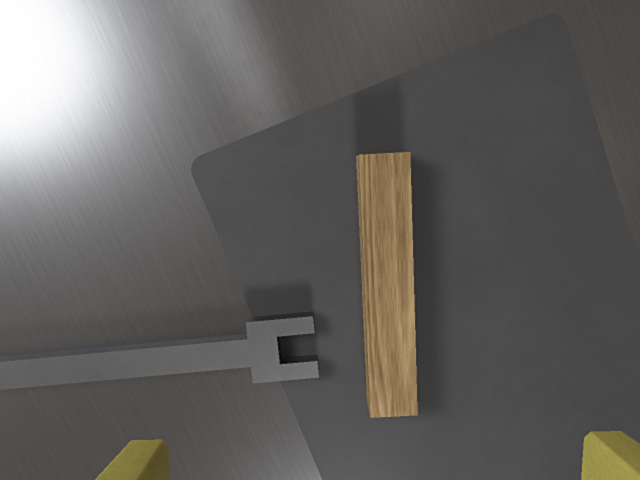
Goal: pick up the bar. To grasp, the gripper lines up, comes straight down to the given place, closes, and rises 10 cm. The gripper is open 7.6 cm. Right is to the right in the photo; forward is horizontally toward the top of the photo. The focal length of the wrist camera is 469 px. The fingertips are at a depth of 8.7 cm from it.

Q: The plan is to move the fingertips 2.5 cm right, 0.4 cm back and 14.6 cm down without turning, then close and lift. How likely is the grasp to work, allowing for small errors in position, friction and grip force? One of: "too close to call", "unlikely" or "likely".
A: too close to call

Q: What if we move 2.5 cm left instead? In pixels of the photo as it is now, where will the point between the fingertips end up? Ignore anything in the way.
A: (239, 473)
